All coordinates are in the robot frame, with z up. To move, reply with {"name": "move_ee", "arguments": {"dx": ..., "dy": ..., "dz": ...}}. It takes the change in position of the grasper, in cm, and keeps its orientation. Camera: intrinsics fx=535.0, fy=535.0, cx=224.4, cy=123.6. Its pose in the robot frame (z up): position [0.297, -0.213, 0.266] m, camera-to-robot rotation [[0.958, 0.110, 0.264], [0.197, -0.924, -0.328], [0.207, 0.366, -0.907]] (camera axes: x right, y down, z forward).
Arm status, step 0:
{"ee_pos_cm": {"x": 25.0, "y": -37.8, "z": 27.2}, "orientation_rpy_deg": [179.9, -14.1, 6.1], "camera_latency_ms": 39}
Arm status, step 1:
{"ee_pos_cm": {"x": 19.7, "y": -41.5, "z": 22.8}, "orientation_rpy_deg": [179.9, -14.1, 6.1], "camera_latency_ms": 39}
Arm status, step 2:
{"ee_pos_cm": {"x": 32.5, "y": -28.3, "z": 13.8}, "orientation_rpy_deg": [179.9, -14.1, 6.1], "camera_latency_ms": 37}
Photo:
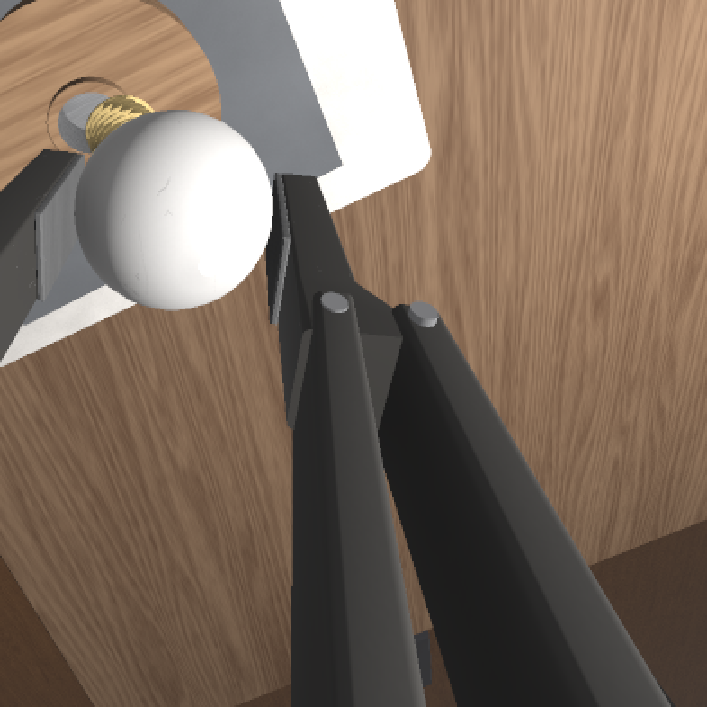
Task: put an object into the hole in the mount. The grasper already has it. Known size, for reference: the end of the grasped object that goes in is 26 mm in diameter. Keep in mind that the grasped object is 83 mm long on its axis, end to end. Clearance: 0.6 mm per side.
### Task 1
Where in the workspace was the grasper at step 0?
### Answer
{"x": 25.0, "y": -37.8, "z": 27.2}
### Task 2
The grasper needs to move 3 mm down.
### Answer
{"name": "move_ee", "arguments": {"dx": 0.0, "dy": 0.0, "dz": -0.3}}
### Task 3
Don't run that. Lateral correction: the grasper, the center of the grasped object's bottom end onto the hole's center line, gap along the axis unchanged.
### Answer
{"name": "move_ee", "arguments": {"dx": -0.9, "dy": -1.3, "dz": 0.0}}
